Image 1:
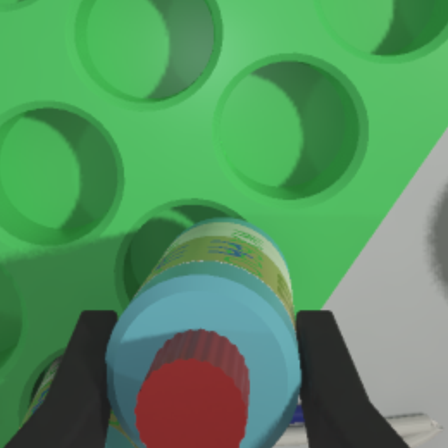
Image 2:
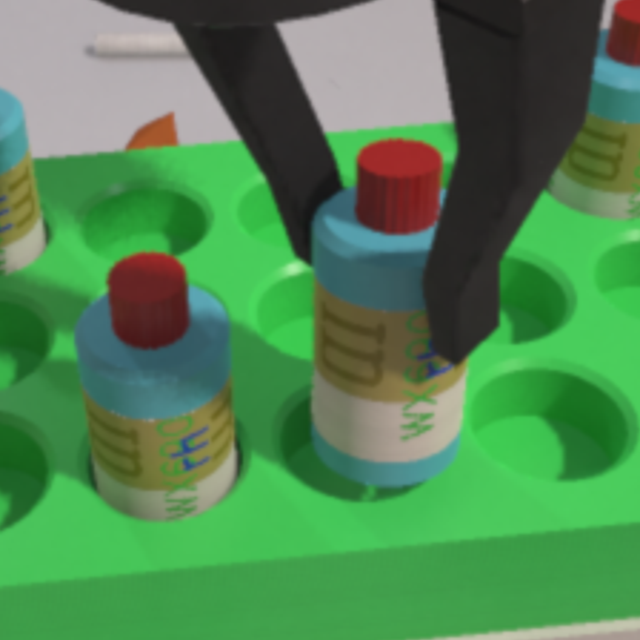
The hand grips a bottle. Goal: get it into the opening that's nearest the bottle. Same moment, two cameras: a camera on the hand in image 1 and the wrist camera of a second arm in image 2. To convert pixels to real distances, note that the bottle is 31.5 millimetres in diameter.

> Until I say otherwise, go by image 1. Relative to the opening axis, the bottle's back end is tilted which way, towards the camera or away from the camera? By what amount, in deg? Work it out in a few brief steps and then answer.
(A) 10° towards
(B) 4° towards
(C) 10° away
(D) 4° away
Leading end at (224, 280)
50 mm back along its center line: (204, 362)
If it were straight, that would be at (233, 384)
The difference has a component of 21.5 px towards the camera
At about 5.87 px/mm, that's 21.5 / 5.87 = 3.7 mm
Its back end leans asin(3.7 / 50) = 4° that way, so its leading end points away from the camera
Answer: B
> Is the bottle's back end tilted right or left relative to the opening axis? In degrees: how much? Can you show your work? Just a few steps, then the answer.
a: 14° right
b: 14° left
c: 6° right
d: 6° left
Leading end at (224, 280)
50 mm back along its center line: (204, 362)
If it were straight, that would be at (233, 384)
The difference has a component of 29.0 px left
At about 6.0 px/mm, that's 29.0 / 6.0 = 4.8 mm
Its back end leans asin(4.8 / 50) = 6° that way, so its leading end points right
Answer: d
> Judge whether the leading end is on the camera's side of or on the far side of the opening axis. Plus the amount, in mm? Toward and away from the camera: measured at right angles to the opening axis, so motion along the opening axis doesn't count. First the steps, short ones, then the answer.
Image 1: leading end at (224, 280), opening at (191, 275)
Image 2: leading end at (384, 443), opening at (357, 434)
Let g be the gap along the axis, d the offset away from image 1's camera, and s the offset to the right in image 1
s ≈ 8.1 mm
In image 1 it looks 0.7 mm out along the axis: 0.32 g + 0.94 d - 0.07 s = 0.7
In image 2 it looks -1.5 mm out along the axis: 0.68 g - 0.54 d - 0.49 s = -1.5
Solving: g = 3.7 mm, d = 0.1 mm
Answer: 0.1 mm to the far side
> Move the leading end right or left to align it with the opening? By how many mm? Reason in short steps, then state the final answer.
Leading end at (224, 280), opening at (191, 275)
Gap along the axis ≈ 3.7 mm
Pushed straight in, it lands at (224, 275)
Its miss has a component of 32.6 px right
Scale that way ≈ 4.02 px/mm
Offset = 32.6 / 4.02 = 8.1 mm
Answer: 8.1 mm left
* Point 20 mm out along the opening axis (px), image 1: (189, 306)
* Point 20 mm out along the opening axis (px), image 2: (361, 370)
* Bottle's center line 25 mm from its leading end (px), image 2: (389, 350)
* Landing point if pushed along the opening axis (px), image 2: (383, 455)
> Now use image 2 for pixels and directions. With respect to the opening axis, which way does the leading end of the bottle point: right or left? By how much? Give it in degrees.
1° right
